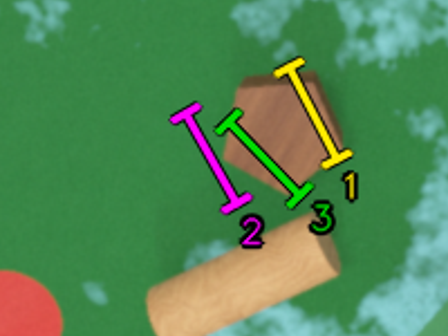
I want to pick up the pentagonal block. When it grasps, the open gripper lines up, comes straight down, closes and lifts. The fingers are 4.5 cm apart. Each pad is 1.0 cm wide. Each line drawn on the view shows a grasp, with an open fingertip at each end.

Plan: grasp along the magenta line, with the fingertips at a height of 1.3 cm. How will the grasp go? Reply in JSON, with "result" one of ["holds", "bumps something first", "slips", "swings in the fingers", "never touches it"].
{"result": "never touches it"}
